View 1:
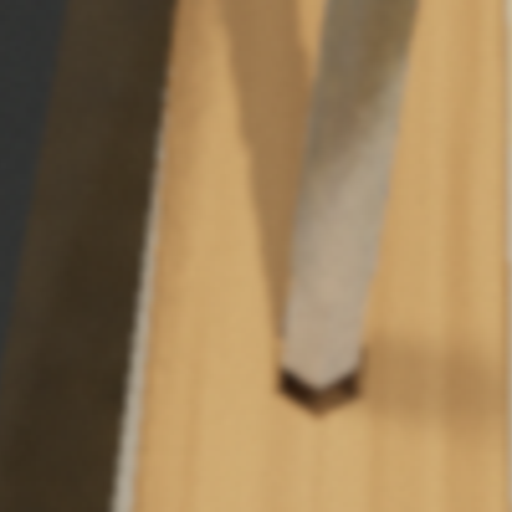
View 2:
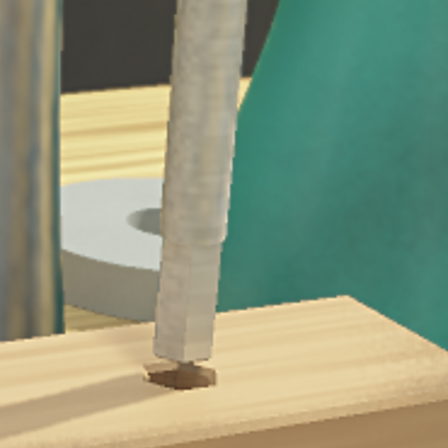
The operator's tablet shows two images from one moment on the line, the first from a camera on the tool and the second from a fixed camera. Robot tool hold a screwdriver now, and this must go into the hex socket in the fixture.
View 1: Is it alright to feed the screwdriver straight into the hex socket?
Yes. It's lined up and straight, so slide it straight in.
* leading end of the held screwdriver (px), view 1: [319, 349]
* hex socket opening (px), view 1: [319, 365]
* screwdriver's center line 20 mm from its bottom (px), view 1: [347, 166]
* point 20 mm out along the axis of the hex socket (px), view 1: [347, 185]
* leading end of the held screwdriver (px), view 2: [182, 354]
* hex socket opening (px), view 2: [179, 375]
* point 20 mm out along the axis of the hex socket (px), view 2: [200, 133]
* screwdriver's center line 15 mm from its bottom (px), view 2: [197, 173]
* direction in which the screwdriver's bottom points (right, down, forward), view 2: [-0.06, 0.90, 0.44]
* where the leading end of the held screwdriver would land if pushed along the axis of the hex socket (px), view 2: [180, 375]
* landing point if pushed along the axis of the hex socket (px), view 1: [317, 365]
